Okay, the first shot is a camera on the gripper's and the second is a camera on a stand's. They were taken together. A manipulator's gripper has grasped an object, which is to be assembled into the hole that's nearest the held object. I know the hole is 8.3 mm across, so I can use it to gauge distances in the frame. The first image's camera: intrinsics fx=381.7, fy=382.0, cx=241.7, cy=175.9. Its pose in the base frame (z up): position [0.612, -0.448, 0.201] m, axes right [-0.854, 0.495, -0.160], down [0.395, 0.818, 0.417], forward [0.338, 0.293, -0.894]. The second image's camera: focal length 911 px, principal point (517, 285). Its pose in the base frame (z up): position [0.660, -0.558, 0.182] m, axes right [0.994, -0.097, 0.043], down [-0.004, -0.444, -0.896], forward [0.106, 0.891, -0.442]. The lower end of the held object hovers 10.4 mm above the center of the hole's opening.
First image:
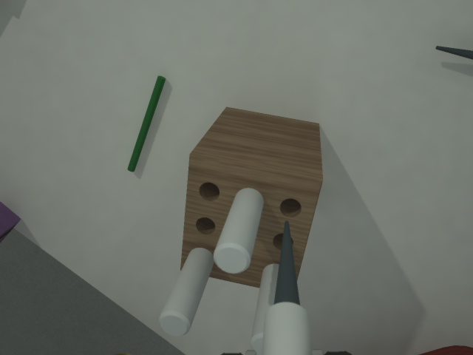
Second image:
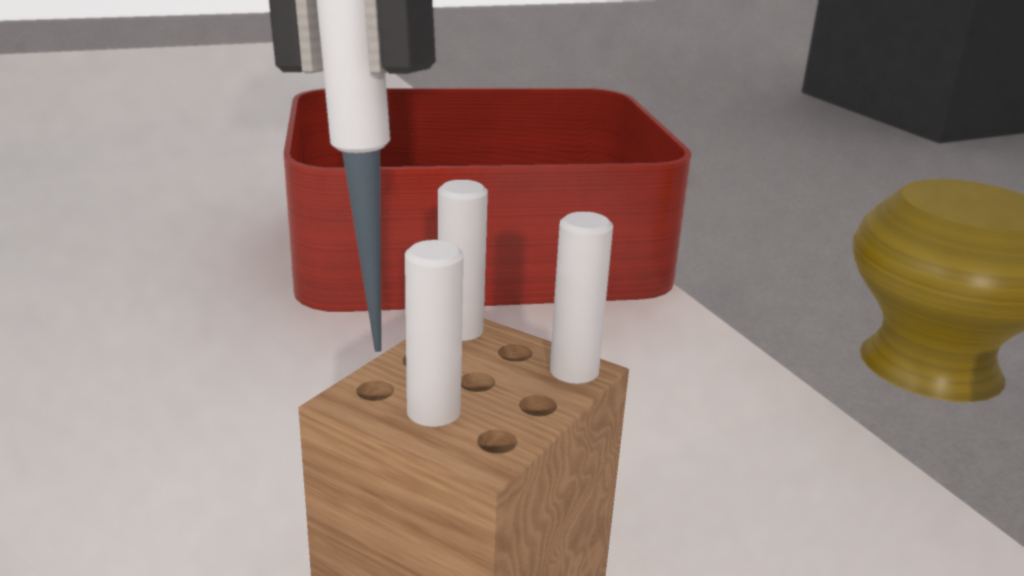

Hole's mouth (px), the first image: (290, 208)
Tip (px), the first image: (286, 222)
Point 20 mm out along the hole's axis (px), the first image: (287, 237)
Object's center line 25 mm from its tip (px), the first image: (286, 265)
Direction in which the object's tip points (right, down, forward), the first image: [0.10, -0.42, 0.90]
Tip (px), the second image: (378, 350)
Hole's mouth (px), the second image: (375, 390)
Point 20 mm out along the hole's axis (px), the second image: (372, 310)
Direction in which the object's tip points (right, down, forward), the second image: [0.01, 0.91, 0.42]
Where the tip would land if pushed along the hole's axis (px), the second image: (379, 390)
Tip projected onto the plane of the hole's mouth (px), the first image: (288, 208)

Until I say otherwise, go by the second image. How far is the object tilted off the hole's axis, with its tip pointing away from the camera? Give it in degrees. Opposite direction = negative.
-1.6

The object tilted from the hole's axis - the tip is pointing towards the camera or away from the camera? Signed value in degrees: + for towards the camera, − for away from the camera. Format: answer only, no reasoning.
1.6

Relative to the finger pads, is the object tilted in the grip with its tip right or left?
Left

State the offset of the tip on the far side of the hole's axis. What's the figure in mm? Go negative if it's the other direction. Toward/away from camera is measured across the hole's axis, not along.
0

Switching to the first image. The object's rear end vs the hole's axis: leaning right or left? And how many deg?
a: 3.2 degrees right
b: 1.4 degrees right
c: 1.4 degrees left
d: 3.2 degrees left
a

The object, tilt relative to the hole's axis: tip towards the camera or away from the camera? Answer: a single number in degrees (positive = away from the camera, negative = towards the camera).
0.3
